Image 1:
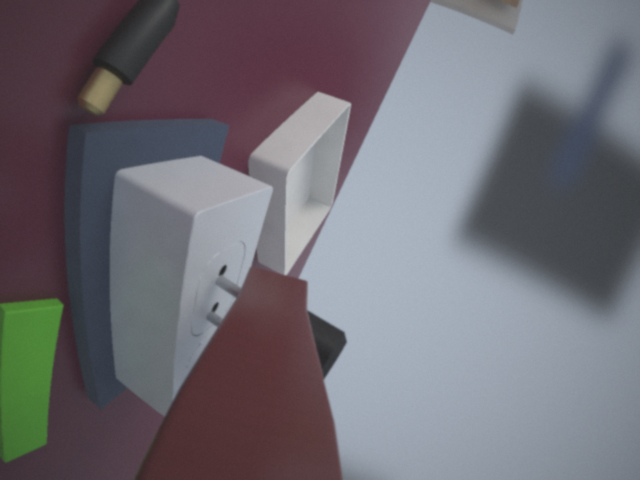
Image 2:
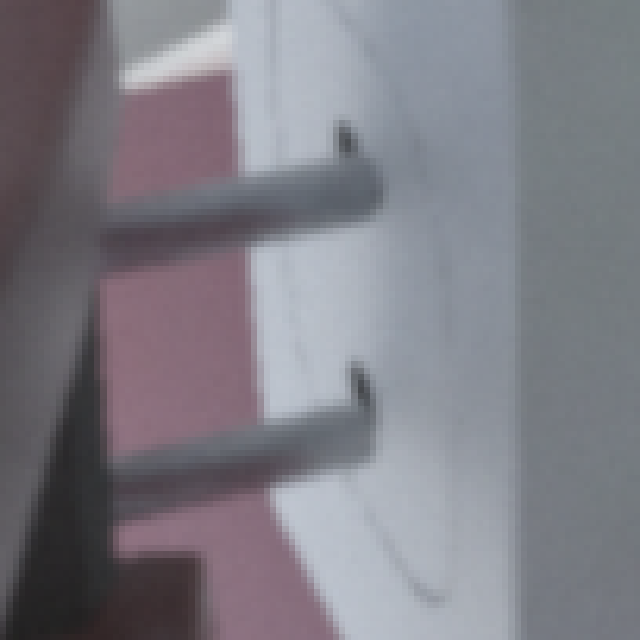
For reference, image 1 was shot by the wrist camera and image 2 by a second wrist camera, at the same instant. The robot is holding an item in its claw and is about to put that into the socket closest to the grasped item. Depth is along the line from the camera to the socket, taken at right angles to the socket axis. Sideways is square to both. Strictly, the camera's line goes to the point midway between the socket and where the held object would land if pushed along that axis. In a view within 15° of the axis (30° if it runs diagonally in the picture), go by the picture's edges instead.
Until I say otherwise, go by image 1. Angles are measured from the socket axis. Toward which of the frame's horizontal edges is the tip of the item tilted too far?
Toward the top edge

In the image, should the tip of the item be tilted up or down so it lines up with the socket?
down

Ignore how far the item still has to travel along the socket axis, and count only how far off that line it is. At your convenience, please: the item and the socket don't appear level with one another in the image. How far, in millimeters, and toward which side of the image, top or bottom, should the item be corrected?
Toward the top, 3.9 mm

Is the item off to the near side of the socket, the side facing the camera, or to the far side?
near

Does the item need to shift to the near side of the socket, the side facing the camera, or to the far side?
far
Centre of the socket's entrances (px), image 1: [218, 289]
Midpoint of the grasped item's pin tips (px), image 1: [213, 297]
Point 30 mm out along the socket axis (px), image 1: [282, 325]
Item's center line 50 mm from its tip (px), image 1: [321, 368]
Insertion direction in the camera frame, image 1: [-0.89, -0.42, 0.19]
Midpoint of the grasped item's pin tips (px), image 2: [369, 312]
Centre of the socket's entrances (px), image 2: [357, 285]
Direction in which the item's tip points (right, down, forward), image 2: [0.93, -0.13, 0.35]
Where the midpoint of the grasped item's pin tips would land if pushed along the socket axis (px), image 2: [381, 309]
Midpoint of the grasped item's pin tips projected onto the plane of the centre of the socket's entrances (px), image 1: [211, 296]

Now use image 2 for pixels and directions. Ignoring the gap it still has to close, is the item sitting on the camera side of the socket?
Yes

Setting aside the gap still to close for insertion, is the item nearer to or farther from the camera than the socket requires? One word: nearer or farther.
nearer
